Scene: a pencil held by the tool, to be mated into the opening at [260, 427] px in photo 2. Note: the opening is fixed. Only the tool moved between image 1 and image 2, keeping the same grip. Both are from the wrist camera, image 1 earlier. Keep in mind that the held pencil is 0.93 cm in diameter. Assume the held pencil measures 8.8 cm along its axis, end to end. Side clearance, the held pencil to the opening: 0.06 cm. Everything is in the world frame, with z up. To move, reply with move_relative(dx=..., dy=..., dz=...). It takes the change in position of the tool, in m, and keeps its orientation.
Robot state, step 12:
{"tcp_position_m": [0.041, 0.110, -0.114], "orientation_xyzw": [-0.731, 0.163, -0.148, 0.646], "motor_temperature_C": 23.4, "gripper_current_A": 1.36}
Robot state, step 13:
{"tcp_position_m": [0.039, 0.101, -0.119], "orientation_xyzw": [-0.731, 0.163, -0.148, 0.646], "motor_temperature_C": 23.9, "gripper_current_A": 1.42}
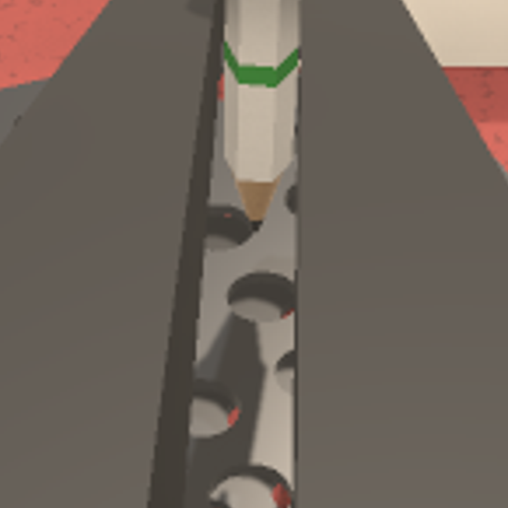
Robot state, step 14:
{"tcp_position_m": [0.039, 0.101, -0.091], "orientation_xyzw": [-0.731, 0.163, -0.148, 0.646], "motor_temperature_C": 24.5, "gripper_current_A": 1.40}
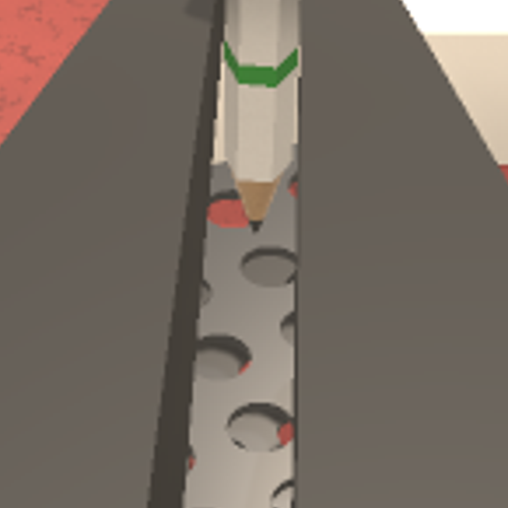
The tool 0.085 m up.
move_relative(dx=0.000, dy=0.000, dz=0.085)

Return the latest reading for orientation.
[-0.731, 0.163, -0.148, 0.646]

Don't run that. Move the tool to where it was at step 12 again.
move_relative(dx=0.002, dy=0.009, dz=-0.023)
